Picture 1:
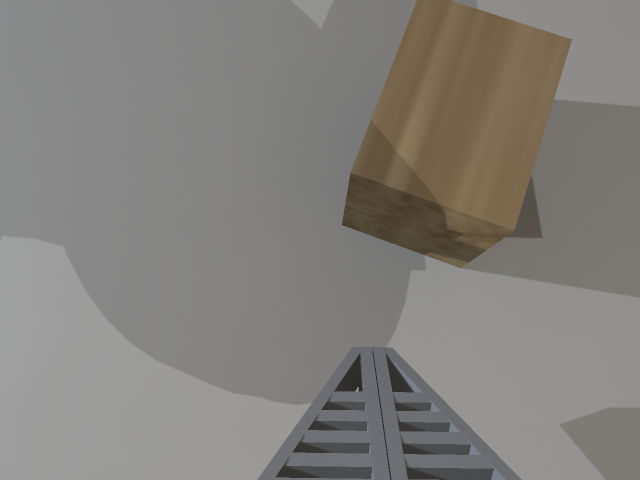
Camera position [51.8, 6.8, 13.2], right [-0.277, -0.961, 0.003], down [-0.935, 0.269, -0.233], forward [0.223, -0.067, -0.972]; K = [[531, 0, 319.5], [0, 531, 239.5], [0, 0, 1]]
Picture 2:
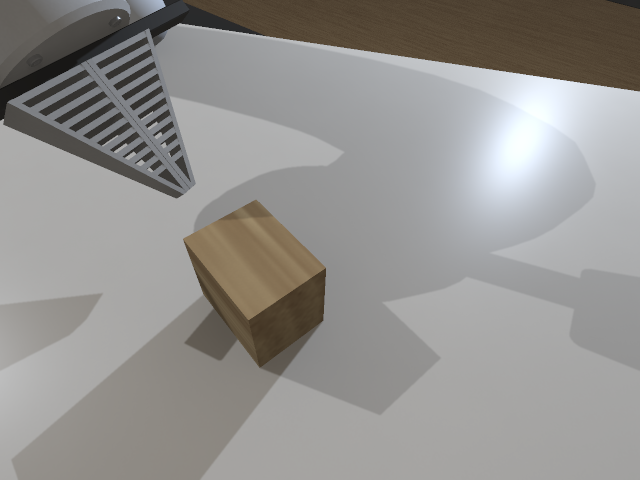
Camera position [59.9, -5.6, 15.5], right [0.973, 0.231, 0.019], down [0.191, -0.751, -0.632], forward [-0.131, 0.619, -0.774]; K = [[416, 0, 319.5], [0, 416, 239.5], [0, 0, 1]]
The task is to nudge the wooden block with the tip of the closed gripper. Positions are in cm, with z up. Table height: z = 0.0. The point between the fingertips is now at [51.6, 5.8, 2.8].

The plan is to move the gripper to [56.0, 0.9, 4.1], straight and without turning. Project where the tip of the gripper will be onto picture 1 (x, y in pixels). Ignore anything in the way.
[553, 64]

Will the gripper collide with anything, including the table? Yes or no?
Yes

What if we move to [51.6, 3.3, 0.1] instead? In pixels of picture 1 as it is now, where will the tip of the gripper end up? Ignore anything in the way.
[456, 335]

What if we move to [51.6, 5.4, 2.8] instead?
[391, 357]

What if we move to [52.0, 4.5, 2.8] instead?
[425, 320]

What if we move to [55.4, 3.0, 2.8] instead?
[440, 146]

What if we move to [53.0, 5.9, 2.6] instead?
[344, 291]
